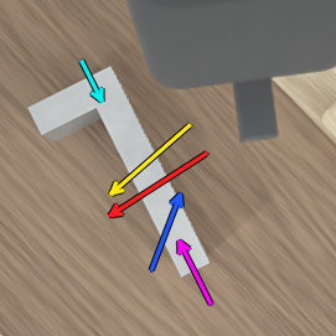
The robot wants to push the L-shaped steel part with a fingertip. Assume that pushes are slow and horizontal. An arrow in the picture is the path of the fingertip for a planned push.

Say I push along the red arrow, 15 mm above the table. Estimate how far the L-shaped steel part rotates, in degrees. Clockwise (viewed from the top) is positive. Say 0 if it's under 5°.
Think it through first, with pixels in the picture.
The push goes from [206, 153] to [110, 215].
In the picture, it goes mostly left.
The center of mass is at [130, 159].
The push's line passes below the center of mass.
Pushing left, below the center of mass, turns it clockwise.
Answer: 39
